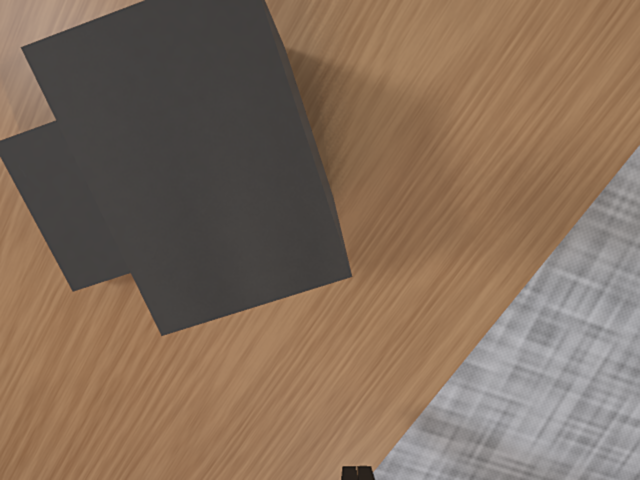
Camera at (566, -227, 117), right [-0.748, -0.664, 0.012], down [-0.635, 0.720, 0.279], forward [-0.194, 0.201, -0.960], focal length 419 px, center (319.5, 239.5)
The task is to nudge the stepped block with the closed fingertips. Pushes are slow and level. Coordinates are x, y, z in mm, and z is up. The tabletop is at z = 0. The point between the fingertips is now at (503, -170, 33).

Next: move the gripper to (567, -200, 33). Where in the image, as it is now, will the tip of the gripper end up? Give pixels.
(224, 216)

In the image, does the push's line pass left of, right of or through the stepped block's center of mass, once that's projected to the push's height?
Through it

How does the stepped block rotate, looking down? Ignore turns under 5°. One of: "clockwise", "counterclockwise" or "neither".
neither
